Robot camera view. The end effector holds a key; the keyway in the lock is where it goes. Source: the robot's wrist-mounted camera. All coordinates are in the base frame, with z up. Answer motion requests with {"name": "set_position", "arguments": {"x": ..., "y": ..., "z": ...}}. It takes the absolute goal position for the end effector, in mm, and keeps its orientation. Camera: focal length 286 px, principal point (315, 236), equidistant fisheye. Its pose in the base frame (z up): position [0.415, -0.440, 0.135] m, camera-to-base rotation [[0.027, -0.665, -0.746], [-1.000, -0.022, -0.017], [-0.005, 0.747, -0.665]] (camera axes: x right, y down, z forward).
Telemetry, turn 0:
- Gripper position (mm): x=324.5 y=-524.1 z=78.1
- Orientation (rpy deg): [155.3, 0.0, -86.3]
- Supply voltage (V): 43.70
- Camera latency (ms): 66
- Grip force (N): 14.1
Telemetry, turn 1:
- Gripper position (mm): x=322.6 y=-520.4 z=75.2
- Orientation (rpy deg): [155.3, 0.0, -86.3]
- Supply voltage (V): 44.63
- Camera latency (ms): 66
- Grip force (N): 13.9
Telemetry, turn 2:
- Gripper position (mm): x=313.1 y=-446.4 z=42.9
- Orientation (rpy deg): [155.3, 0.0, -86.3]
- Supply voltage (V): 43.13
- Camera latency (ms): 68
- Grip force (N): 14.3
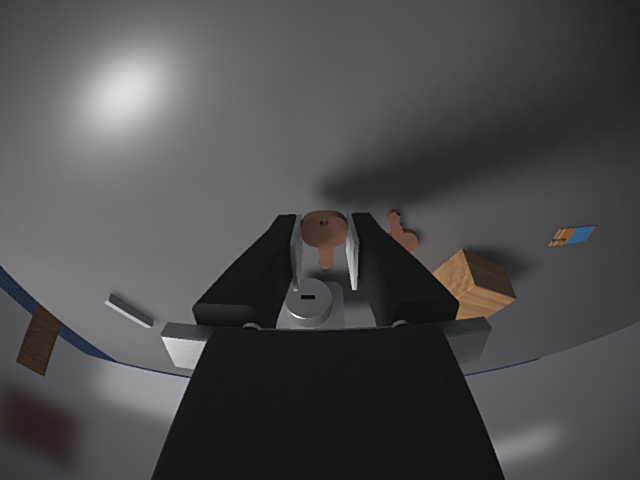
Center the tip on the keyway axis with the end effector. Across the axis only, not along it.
{"name": "set_position", "arguments": {"x": 312.3, "y": -434.7, "z": 39.0}}
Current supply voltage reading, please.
43.13 V
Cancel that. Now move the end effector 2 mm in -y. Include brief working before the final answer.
Now at x=313.1 y=-446.4 z=42.9
Move by x=0.0 y=-2.0 z=0.0
x: 313.1 + 0.0 = 313.1
y: -446.4 - 2.0 = -448.4
z: 42.9 + 0.0 = 42.9
So: {"name": "set_position", "arguments": {"x": 313.1, "y": -448.4, "z": 42.9}}
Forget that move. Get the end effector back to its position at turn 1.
{"name": "set_position", "arguments": {"x": 322.6, "y": -520.4, "z": 75.2}}
